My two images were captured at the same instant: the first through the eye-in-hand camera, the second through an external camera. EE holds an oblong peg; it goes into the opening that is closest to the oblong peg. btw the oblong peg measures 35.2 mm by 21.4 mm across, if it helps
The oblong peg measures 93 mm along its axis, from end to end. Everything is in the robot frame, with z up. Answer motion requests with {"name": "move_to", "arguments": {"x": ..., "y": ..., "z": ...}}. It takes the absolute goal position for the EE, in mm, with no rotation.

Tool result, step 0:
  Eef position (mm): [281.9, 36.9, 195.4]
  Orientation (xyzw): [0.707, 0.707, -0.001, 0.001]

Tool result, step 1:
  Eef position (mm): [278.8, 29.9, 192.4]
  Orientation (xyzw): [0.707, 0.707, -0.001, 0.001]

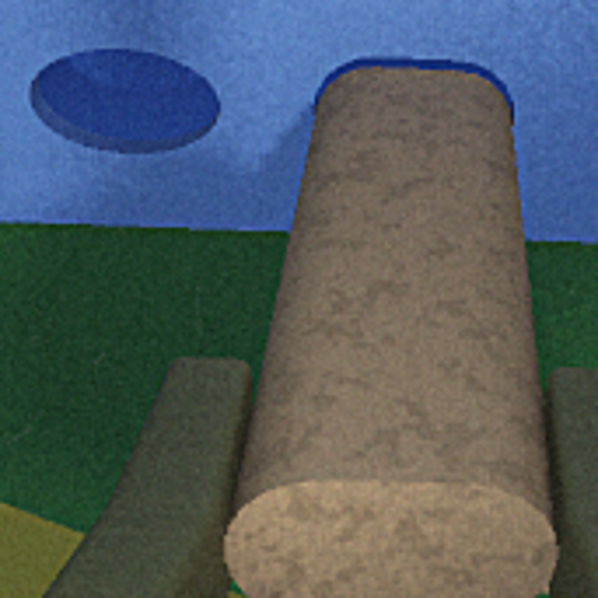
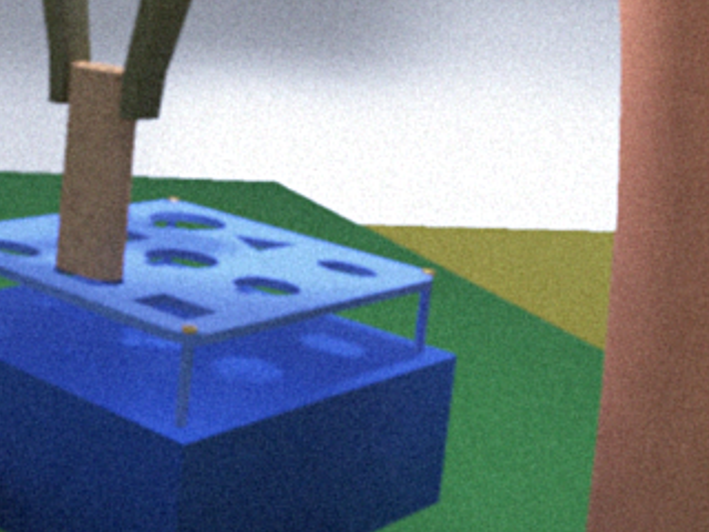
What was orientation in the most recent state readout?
[0.707, 0.707, -0.001, 0.001]
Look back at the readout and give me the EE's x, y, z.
[278.8, 29.9, 192.4]
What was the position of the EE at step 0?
[281.9, 36.9, 195.4]
